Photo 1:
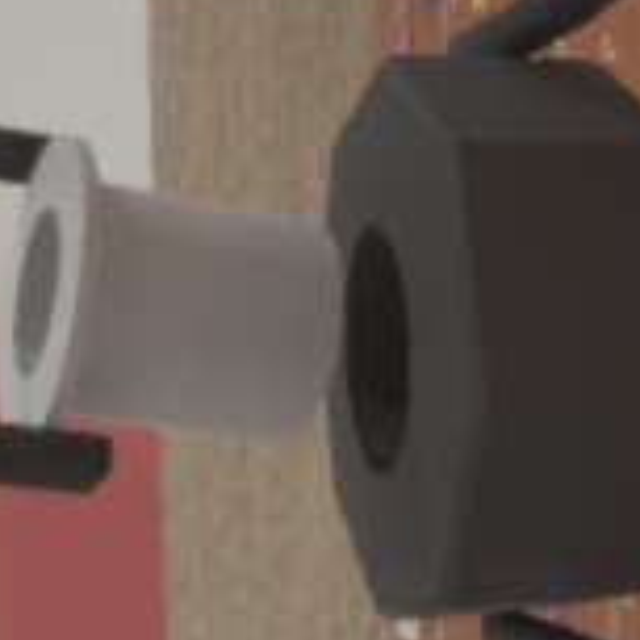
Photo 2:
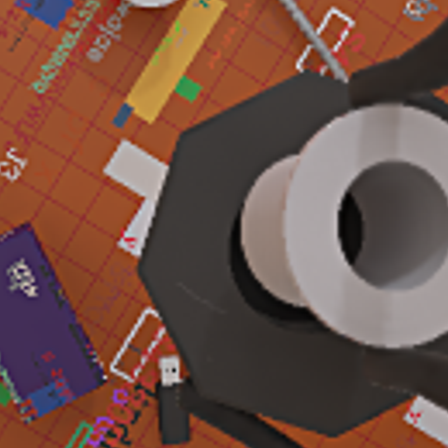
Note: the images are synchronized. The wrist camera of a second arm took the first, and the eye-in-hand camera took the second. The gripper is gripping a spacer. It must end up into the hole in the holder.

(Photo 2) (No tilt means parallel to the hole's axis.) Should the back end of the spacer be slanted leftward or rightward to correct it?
It should be slanted leftward.
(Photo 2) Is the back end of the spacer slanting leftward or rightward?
It slants rightward.
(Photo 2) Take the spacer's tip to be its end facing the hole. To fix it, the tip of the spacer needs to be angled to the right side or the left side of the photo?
It needs to be angled to the right side.
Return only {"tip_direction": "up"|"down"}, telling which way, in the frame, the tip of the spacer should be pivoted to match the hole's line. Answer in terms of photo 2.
{"tip_direction": "up"}
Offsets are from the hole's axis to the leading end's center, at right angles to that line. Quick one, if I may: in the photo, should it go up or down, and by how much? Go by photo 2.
Down, 4 mm
